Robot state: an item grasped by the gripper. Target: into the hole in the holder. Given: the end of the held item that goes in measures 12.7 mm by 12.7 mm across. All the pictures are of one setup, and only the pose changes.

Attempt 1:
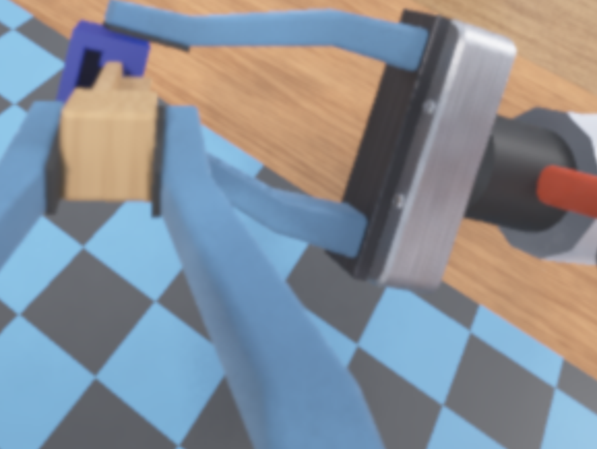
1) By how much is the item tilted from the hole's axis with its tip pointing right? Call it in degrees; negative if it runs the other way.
4
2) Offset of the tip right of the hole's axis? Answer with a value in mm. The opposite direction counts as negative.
7.5
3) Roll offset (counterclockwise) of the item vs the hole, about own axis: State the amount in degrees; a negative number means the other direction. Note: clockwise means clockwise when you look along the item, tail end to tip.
12
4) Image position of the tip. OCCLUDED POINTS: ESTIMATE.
(129, 84)
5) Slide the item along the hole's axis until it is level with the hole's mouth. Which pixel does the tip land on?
(129, 83)

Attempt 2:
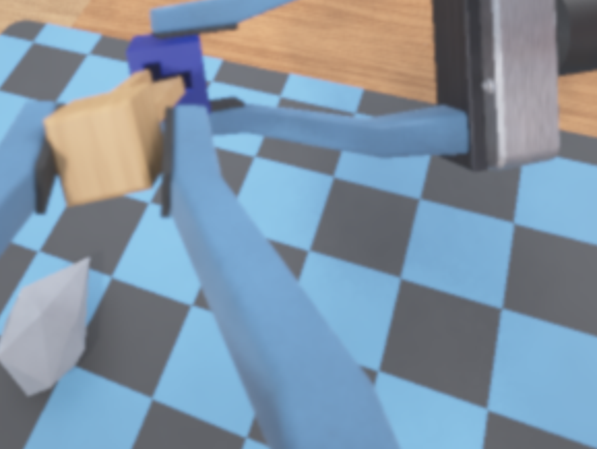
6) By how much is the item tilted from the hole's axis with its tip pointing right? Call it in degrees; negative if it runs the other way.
10
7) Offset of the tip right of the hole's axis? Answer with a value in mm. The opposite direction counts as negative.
-1.9
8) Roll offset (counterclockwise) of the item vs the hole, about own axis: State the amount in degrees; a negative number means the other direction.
6
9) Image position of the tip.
(161, 89)
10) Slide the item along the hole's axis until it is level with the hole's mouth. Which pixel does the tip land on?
(162, 80)

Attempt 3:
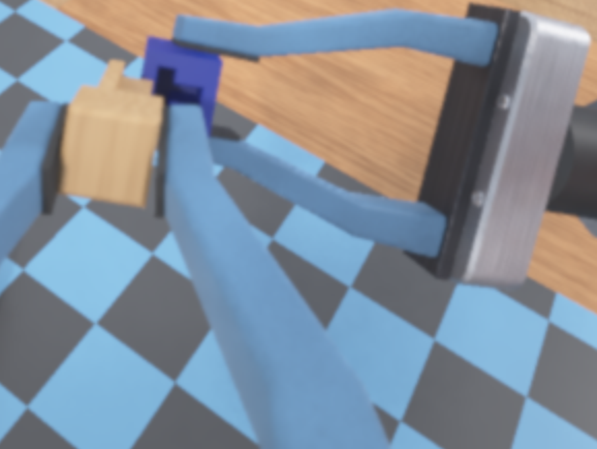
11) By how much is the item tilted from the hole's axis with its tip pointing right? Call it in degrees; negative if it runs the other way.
1
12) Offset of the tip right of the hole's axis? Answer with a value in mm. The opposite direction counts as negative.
-13.7
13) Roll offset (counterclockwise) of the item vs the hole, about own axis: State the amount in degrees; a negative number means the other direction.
0
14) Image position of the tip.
(129, 84)
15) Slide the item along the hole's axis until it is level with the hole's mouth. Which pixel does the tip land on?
(129, 83)

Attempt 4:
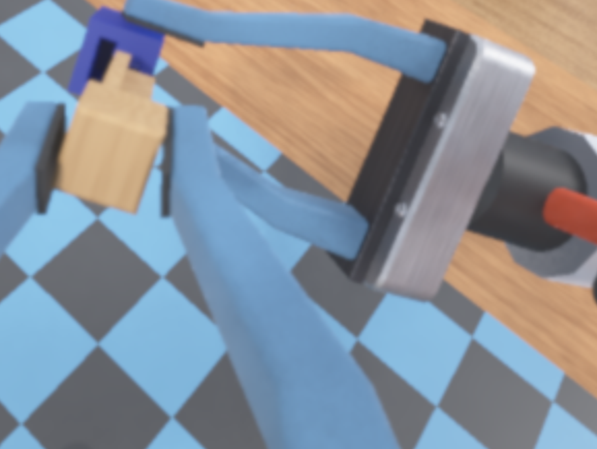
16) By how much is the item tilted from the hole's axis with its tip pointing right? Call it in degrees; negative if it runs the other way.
1
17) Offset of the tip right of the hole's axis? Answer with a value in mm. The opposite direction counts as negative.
5.1
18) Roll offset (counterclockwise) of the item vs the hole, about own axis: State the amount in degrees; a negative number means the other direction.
-1
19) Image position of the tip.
(131, 77)
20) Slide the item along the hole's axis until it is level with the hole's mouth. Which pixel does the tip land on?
(132, 73)

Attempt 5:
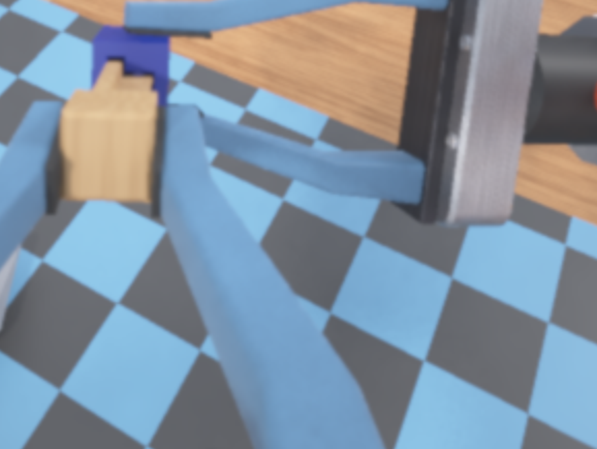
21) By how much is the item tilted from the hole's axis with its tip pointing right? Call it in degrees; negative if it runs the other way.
0
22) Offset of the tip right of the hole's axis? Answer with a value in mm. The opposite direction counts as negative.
0.0
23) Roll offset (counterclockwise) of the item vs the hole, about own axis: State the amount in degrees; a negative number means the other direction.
0
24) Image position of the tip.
(129, 84)
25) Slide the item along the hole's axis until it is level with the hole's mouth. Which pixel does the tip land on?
(130, 80)

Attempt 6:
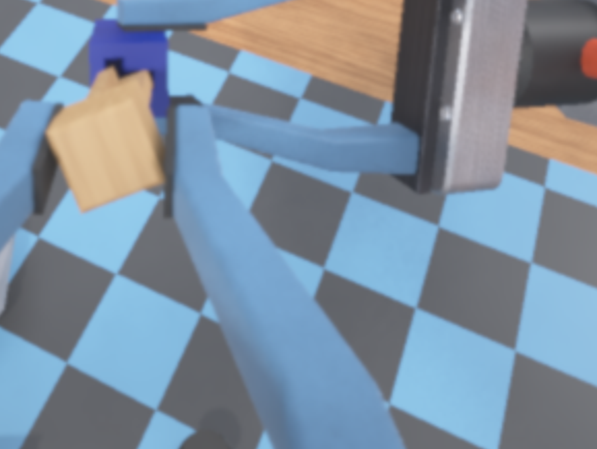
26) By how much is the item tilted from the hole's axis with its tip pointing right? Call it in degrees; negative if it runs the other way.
3
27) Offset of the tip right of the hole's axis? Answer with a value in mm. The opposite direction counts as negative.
-0.2
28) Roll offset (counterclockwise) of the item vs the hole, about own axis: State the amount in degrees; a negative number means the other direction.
20
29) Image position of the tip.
(128, 84)
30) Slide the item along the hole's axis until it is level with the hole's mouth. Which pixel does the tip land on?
(128, 81)

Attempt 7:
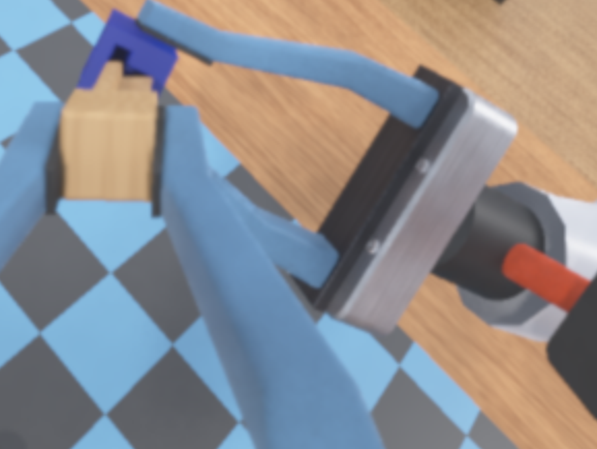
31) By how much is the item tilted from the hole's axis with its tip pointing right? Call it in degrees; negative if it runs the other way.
3
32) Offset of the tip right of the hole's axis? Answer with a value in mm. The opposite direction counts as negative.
0.7
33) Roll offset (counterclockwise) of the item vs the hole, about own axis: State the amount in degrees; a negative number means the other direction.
25
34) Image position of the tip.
(129, 84)
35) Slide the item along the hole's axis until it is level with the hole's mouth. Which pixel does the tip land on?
(129, 80)

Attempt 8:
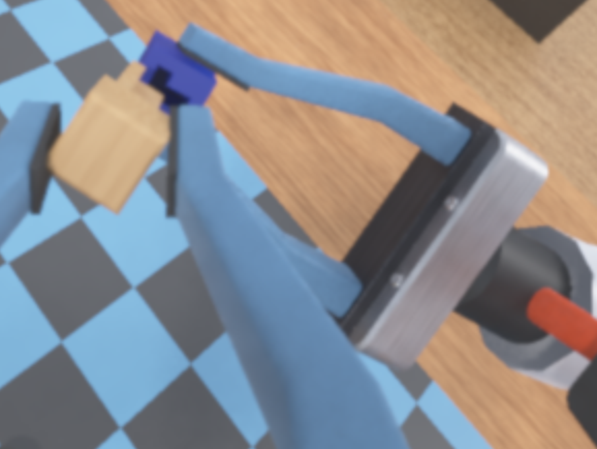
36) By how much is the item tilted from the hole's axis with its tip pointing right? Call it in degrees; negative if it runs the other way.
3
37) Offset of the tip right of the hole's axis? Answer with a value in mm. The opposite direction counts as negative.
-7.3
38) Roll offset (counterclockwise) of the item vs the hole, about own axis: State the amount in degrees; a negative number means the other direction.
-3
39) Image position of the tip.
(140, 89)
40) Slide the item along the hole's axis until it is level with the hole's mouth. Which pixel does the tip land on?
(142, 81)
